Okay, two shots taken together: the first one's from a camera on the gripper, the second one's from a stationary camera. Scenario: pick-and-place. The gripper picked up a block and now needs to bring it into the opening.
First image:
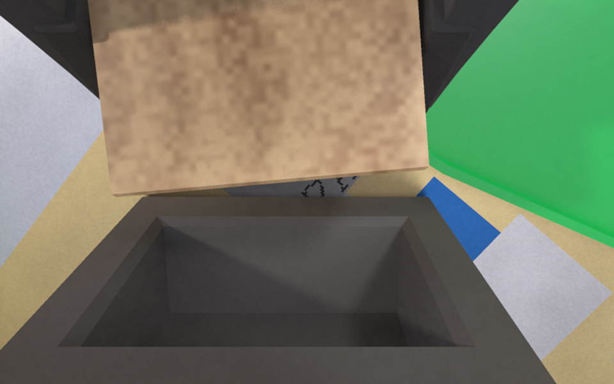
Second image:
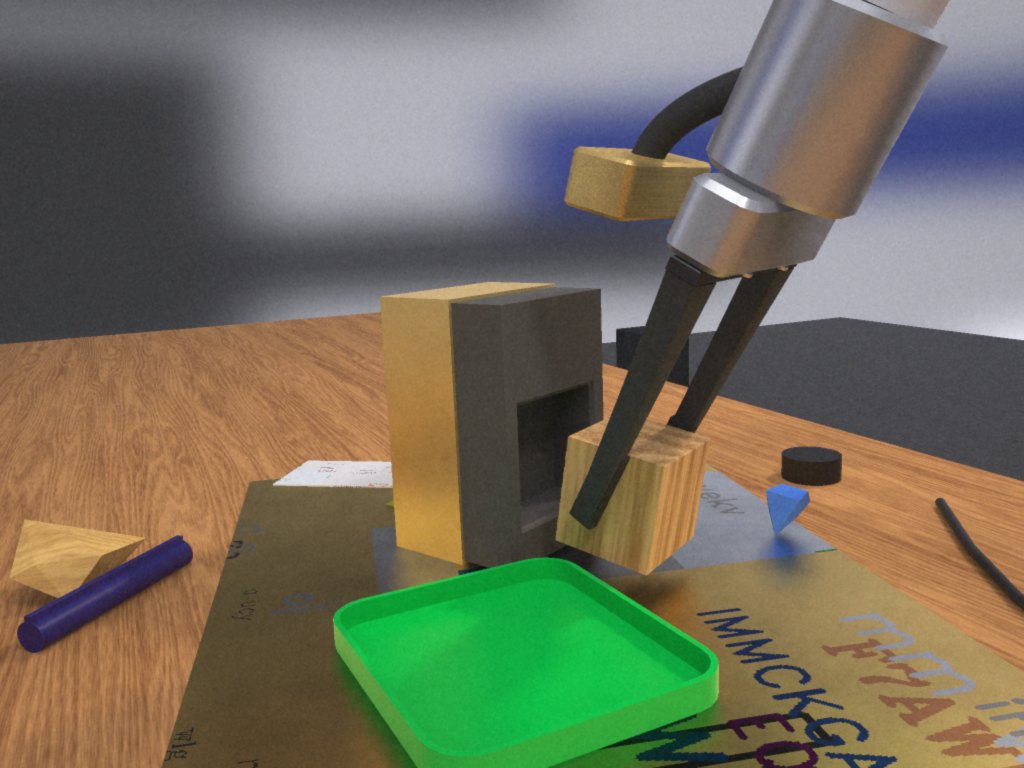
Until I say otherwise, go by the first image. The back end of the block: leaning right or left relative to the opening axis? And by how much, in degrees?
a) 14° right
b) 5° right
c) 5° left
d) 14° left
c

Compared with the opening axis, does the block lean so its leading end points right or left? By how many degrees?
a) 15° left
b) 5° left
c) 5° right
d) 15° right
c

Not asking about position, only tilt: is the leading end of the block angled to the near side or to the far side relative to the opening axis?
near side

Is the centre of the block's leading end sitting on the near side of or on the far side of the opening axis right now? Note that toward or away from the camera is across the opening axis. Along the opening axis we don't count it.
far side

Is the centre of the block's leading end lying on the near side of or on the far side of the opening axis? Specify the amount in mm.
7.2 mm to the far side
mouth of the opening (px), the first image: [276, 265]
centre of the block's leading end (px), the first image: [278, 172]
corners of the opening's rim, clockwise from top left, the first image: [163, 218], [401, 218], [459, 339], [75, 339]
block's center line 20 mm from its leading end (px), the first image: [269, 71]
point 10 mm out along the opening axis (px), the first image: [276, 217]
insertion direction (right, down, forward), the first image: [0.00, 0.96, 0.27]
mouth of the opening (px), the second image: [559, 453]
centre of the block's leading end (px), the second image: [588, 473]
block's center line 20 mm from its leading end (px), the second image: [626, 486]
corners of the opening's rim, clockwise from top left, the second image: [519, 406], [591, 384], [594, 495], [524, 528]
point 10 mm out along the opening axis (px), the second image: [576, 456]
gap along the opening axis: 17.0 mm
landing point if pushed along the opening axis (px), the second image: [559, 468]
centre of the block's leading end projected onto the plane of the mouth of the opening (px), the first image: [279, 251]
